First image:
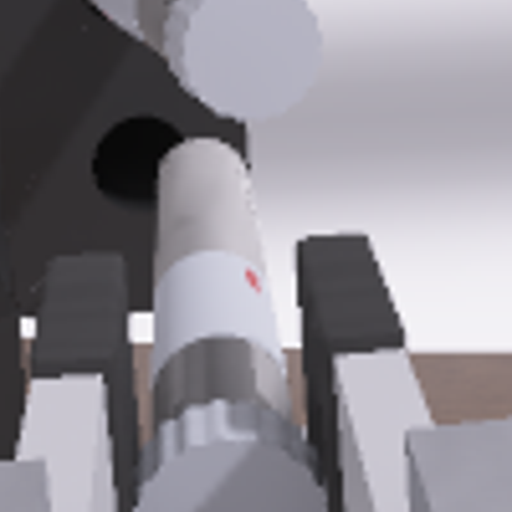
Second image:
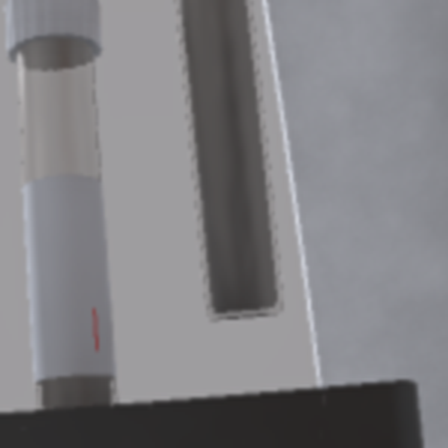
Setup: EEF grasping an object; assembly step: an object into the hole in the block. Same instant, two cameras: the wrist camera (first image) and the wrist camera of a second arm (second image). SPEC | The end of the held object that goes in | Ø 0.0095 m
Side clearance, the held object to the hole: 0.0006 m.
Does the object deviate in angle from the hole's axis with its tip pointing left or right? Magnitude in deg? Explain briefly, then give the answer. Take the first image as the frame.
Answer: Tip at (202, 182)
50 mm back along its center line: (214, 318)
If it were straight, that would be at (348, 314)
The difference has a component of 130.9 px left
At about 12.24 px/mm, that's 130.9 / 12.24 = 10.7 mm
Its tail end leans asin(10.7 / 50) = 12° that way, so its tip points right
=> right, 12°
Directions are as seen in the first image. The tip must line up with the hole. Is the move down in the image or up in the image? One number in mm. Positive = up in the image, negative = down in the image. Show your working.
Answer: Tip at (202, 182), hole at (142, 164)
Gap along the axis ≈ 11.4 mm
Pushed straight in, it lands at (178, 159)
Its miss has a component of 3.3 px up in the image
Scale that way ≈ 9.08 px/mm
Offset = 3.3 / 9.08 = 0.4 mm
=> -0.4
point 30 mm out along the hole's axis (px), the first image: (207, 230)
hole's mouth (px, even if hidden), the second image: (257, 406)
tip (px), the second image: (245, 316)
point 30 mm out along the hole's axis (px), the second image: (233, 159)
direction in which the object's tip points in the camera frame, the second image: [0.10, 1.00, -0.01]
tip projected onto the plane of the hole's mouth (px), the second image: (254, 410)
